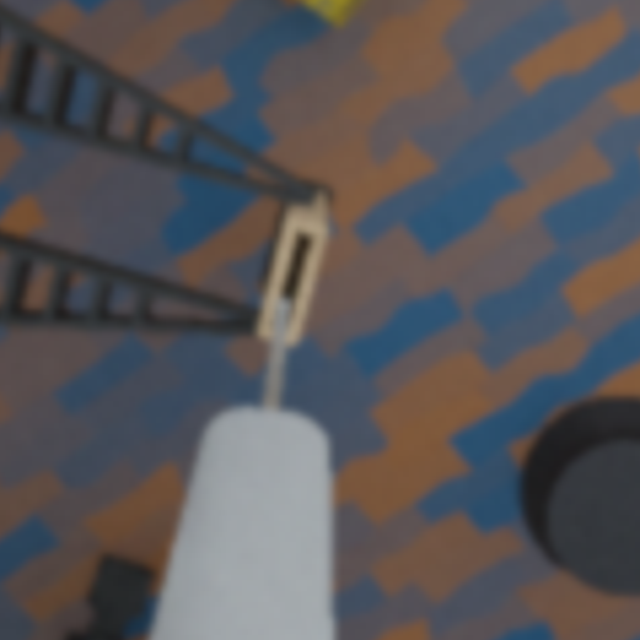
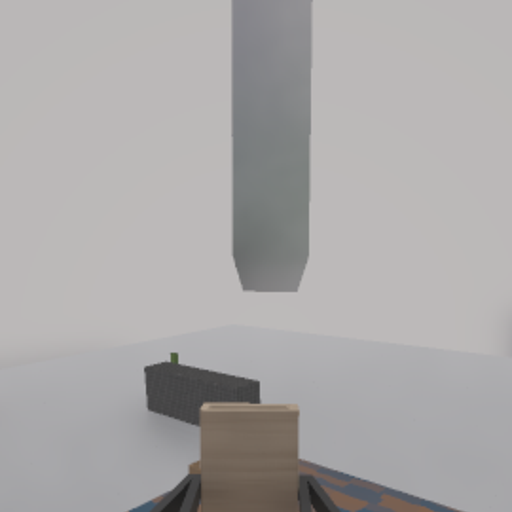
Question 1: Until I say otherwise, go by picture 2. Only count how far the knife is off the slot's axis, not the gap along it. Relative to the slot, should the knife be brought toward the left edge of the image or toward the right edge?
It should be brought toward the left edge.

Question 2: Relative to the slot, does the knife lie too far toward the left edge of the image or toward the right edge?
It lies too far toward the right edge.
